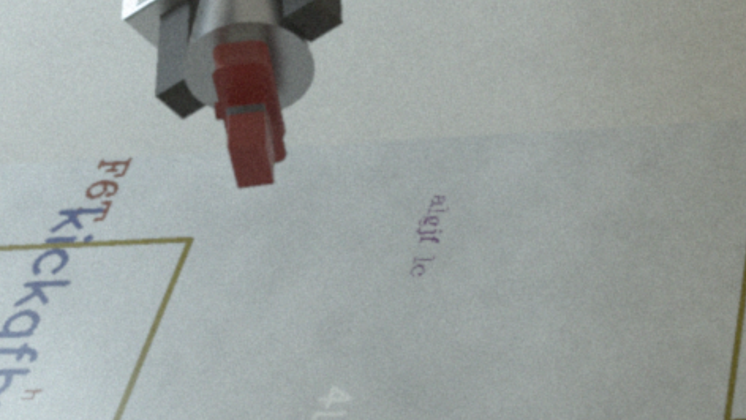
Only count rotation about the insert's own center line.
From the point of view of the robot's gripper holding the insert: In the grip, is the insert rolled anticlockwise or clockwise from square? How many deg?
30 degrees anticlockwise

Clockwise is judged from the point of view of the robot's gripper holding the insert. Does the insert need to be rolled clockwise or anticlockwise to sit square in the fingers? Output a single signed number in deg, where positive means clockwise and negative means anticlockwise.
+30

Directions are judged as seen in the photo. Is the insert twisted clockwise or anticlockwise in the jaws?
clockwise

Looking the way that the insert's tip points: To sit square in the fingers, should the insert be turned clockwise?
yes
